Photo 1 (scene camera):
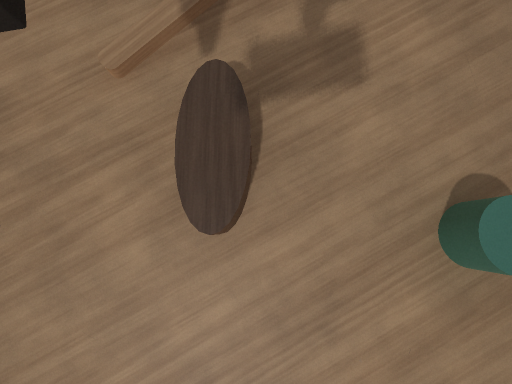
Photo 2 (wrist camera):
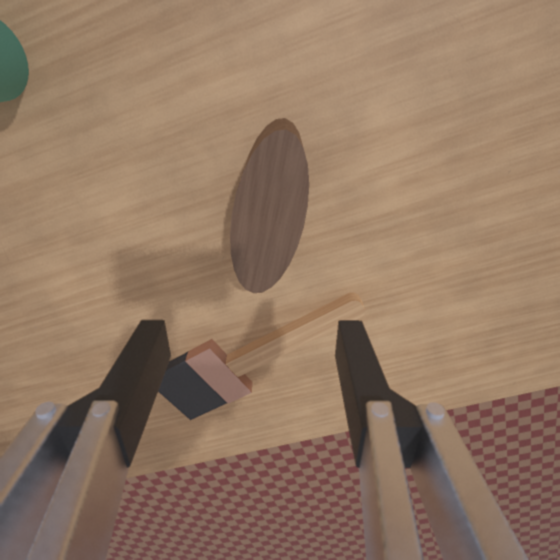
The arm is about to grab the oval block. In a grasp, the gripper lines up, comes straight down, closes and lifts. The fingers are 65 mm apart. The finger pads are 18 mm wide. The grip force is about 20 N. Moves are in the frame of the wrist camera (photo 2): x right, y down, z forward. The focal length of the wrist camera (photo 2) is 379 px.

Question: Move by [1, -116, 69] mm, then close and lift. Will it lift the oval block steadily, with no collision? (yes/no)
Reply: no

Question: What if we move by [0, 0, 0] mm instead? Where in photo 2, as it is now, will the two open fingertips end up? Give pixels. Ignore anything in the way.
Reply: [166, 338] and [335, 339]

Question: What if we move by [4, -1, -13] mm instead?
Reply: [167, 340] and [351, 341]

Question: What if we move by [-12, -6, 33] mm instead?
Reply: [164, 314] and [301, 314]

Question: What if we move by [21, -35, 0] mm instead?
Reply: [223, 249] and [391, 249]
